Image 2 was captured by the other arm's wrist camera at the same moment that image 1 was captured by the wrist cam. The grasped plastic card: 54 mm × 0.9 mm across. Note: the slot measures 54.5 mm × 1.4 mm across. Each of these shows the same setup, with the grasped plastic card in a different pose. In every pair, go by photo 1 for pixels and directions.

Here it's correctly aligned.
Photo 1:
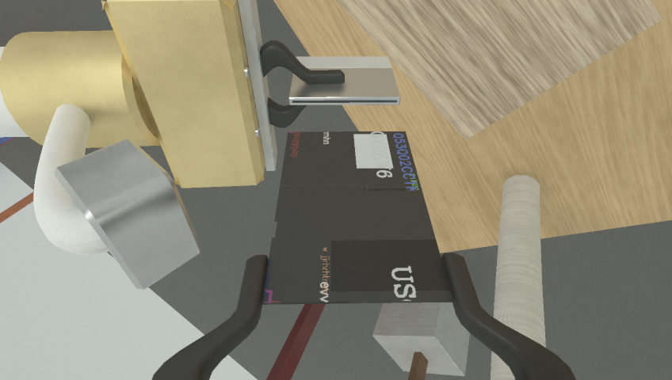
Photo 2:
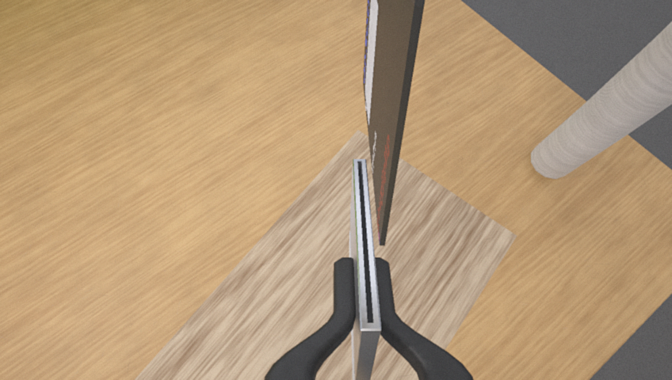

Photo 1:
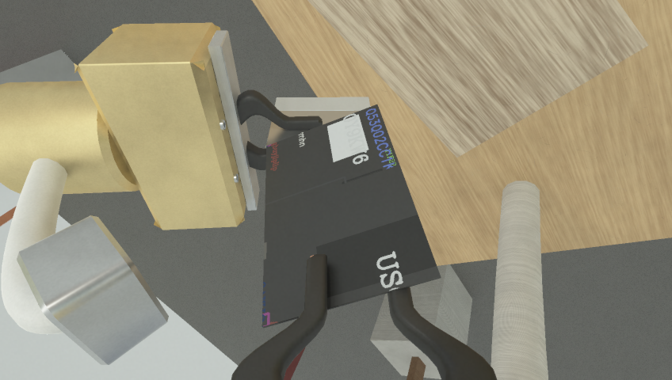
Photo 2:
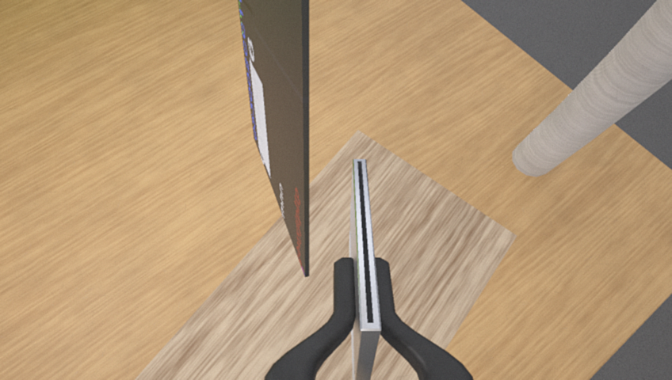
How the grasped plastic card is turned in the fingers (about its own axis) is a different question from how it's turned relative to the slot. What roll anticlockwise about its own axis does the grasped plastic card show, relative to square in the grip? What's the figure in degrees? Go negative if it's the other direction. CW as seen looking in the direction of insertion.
20.3

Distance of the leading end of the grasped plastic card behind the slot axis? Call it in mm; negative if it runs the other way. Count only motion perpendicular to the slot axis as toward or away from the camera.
-22.6

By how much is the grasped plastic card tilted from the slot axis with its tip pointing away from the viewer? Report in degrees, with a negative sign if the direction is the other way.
-2.6

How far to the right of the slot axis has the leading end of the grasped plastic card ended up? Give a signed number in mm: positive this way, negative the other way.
-0.7

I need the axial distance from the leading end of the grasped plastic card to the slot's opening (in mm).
12.8
